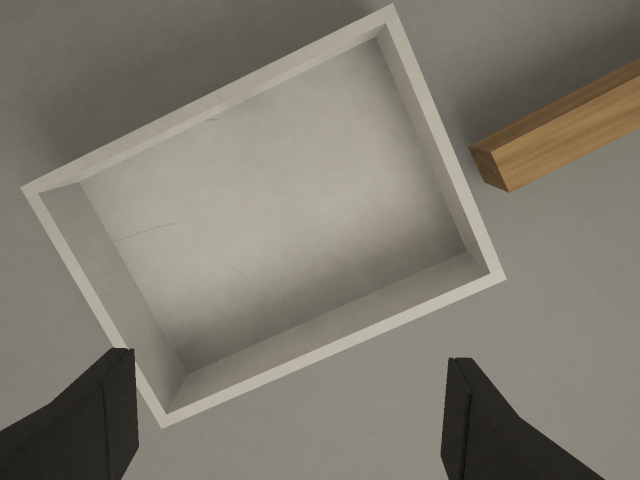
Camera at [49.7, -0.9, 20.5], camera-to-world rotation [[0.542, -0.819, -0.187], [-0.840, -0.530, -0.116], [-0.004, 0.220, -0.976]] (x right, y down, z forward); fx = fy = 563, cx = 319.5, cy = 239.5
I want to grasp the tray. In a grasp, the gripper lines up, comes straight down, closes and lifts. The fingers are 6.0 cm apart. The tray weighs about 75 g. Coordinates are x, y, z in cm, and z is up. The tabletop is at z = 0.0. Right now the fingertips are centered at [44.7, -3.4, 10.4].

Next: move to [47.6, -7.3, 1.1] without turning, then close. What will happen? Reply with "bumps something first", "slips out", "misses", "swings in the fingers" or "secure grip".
secure grip

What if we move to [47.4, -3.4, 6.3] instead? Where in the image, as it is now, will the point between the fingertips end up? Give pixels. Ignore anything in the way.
[355, 241]

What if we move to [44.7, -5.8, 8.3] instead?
[380, 407]
